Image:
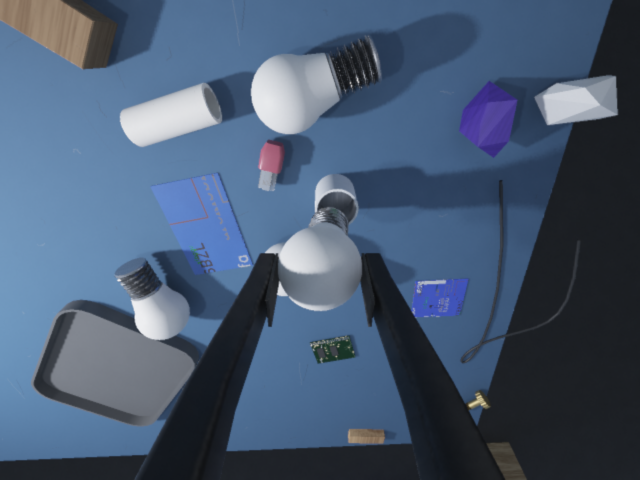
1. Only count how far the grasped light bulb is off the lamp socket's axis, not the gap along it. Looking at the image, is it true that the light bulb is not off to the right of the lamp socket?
Yes

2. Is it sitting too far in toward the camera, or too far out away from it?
Too far out away from it

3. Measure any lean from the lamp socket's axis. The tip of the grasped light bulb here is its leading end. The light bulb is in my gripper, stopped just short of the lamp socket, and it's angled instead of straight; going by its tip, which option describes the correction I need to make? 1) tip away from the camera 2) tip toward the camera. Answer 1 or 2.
2

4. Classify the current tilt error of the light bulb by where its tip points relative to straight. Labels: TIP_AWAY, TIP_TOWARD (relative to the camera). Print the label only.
TIP_AWAY

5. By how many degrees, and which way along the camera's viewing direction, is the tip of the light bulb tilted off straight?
4° away from the camera

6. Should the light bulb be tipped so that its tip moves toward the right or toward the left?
Its tip should move toward the left.

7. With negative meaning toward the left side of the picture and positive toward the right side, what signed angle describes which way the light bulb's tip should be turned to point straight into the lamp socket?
-7°

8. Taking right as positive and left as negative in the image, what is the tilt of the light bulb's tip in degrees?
7°
